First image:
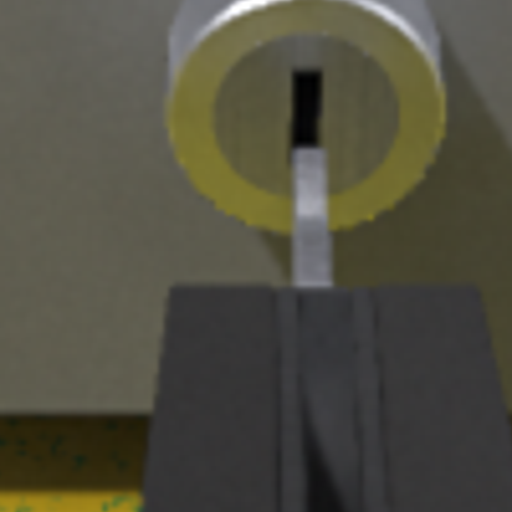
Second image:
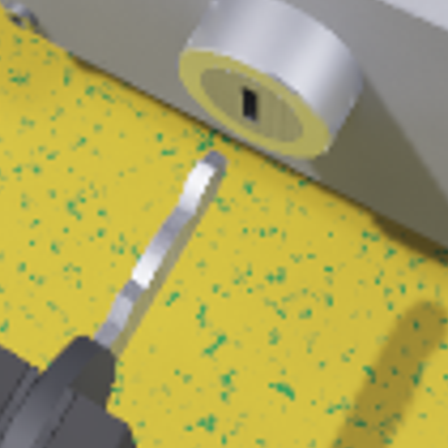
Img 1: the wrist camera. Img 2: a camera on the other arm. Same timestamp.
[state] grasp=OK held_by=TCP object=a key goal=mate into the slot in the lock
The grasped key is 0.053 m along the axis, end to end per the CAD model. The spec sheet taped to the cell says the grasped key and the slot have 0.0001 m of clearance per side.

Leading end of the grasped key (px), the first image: [308, 170]
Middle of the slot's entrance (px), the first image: [305, 117]
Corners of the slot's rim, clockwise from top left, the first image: [291, 67], [322, 67], [320, 166], [289, 166]
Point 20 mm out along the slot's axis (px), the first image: [312, 257]
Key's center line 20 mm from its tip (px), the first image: [314, 321]
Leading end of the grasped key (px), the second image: [219, 157]
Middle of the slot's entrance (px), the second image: [250, 105]
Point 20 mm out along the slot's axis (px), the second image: [171, 238]
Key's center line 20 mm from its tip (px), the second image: [137, 295]
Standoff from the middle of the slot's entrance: 8.1 mm
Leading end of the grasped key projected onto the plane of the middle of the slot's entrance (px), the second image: [250, 104]
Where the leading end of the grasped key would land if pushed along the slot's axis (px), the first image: [305, 116]
